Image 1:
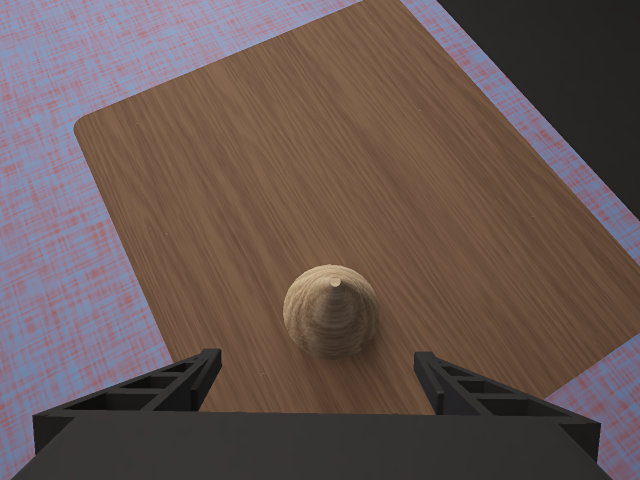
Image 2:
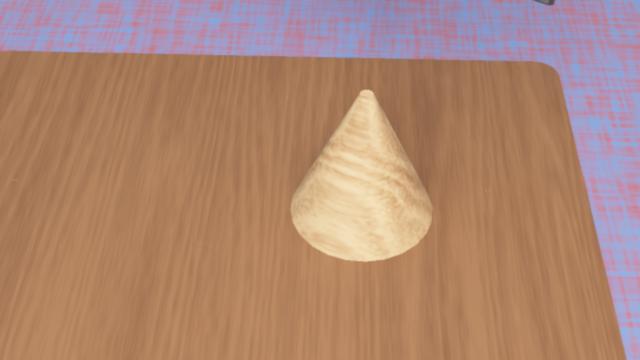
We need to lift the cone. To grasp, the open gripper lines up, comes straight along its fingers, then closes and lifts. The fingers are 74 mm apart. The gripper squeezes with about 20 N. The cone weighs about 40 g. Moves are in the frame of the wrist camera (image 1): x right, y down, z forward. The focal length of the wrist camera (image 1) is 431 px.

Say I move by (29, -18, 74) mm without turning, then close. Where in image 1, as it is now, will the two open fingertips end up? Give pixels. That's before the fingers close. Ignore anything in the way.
(304, 290) and (436, 292)

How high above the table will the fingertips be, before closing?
37 mm

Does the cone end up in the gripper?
Yes.
